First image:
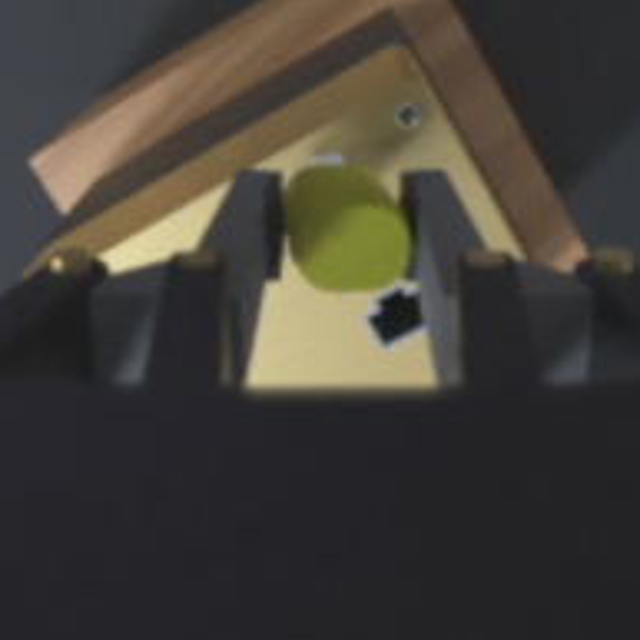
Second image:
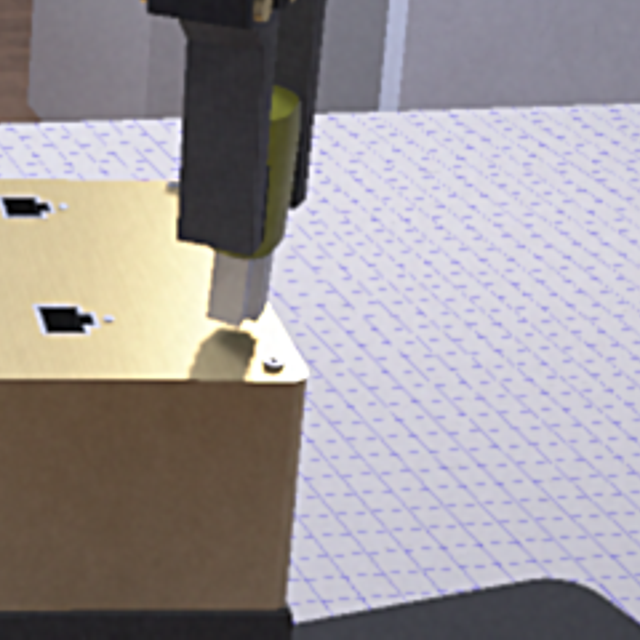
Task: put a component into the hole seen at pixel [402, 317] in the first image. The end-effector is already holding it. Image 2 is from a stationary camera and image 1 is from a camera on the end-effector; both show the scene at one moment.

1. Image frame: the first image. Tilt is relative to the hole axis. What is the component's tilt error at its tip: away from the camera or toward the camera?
The tip is off by 4° away from the camera.
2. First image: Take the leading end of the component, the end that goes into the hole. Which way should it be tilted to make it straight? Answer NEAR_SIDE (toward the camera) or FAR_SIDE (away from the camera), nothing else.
NEAR_SIDE
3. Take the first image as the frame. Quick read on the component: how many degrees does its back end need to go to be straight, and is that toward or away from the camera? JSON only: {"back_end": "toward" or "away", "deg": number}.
{"back_end": "away", "deg": 4}
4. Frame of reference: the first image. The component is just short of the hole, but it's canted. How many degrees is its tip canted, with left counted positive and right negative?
+6°
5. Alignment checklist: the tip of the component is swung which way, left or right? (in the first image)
left
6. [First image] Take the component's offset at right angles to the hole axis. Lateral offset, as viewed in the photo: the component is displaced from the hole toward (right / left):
Left
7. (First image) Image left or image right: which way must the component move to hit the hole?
Image right
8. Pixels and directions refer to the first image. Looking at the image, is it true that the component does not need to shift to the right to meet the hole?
No
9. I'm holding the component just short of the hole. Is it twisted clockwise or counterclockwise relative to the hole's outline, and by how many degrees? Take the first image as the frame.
Clockwise, 30 degrees.
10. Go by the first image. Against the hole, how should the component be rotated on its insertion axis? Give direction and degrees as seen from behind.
Anticlockwise 30°
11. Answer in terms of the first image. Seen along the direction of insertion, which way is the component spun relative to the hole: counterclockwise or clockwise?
It's spun clockwise.
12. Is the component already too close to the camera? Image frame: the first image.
Yes
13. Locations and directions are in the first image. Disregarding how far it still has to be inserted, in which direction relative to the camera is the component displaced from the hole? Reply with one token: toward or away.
toward
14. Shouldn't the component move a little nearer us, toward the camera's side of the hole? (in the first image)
No
